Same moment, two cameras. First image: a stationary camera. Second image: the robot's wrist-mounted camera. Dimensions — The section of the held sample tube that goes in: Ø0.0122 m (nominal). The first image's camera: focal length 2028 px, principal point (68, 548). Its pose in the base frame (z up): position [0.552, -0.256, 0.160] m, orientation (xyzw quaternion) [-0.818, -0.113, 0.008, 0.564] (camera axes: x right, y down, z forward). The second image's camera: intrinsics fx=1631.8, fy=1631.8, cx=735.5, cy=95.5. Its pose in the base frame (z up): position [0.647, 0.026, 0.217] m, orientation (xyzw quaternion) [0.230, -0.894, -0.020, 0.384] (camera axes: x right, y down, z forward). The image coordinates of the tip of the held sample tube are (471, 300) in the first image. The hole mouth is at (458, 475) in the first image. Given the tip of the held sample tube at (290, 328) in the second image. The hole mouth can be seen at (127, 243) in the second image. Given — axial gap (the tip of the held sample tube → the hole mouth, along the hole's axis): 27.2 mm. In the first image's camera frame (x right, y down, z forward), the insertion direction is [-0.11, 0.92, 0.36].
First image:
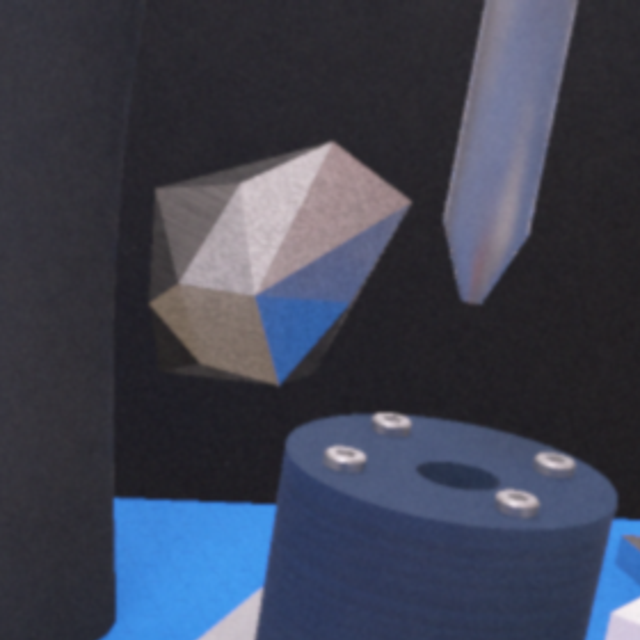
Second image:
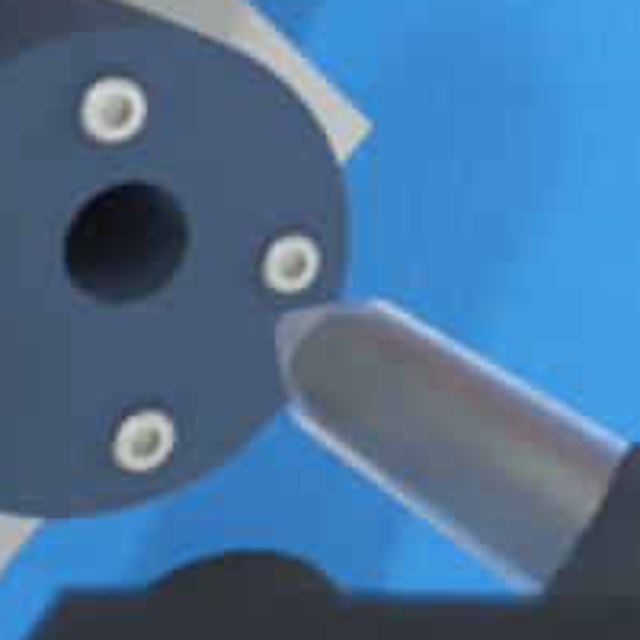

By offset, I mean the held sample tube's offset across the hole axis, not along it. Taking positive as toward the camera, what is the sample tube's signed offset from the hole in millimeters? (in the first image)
+1.2 mm
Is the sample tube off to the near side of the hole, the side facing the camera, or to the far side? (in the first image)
near
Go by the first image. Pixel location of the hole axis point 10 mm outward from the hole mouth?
(470, 413)
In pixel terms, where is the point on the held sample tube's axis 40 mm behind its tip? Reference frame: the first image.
(527, 22)
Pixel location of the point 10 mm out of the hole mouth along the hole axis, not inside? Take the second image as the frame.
(171, 272)
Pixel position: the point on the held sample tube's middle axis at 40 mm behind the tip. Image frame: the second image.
(557, 504)
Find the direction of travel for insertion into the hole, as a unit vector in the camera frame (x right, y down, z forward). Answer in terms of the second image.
[-0.68, -0.21, 0.70]
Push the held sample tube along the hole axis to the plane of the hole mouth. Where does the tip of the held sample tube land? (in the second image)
(159, 243)
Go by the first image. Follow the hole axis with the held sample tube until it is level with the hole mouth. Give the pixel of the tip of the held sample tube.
(437, 474)
